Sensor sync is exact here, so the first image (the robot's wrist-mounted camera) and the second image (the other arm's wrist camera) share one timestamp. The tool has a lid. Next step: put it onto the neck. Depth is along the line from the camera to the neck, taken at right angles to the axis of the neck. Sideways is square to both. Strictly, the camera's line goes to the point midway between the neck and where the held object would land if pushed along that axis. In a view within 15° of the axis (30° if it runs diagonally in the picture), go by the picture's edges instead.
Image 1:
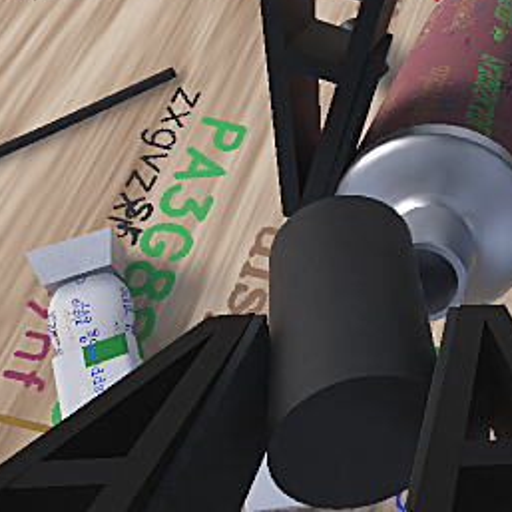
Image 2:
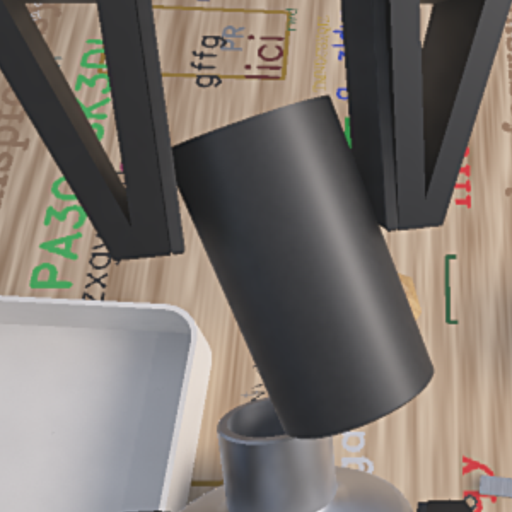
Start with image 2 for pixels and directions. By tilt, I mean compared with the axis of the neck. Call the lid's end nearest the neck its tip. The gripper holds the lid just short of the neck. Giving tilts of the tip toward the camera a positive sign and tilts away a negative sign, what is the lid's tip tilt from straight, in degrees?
+6°

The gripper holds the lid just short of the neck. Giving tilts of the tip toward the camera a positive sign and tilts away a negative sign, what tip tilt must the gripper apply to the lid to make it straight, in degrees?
-6°

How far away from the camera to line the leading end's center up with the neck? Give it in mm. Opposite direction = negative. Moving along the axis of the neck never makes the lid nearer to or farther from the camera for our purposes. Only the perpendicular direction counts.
5.1
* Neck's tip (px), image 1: [419, 283]
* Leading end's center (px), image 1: [342, 251]
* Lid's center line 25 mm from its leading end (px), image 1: [358, 414]
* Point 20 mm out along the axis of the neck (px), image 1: [388, 391]
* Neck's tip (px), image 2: [274, 416]
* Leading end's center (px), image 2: [360, 399]
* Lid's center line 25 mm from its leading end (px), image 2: [262, 160]
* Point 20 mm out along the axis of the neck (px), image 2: [253, 228]
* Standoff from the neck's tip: 3.0 mm
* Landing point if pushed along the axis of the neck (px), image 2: [363, 426]
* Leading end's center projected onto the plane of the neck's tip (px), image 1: [348, 238]

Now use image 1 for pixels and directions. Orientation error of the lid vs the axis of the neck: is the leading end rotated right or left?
Left

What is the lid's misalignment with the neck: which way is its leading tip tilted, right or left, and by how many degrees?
Left, 17 degrees
